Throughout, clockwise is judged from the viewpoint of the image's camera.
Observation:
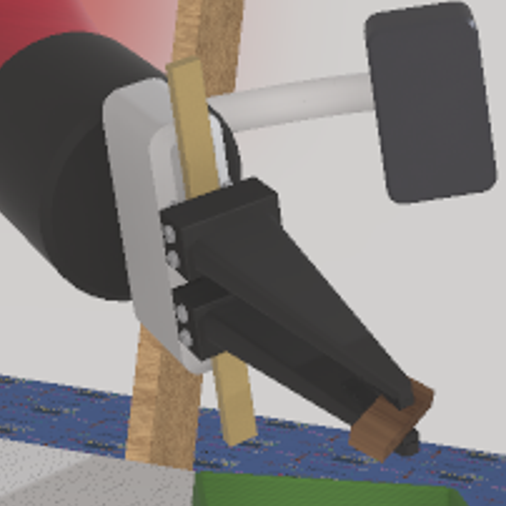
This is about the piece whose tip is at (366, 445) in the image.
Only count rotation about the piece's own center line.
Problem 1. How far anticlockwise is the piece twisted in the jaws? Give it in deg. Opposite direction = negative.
-19
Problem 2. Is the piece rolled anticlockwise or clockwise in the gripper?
clockwise
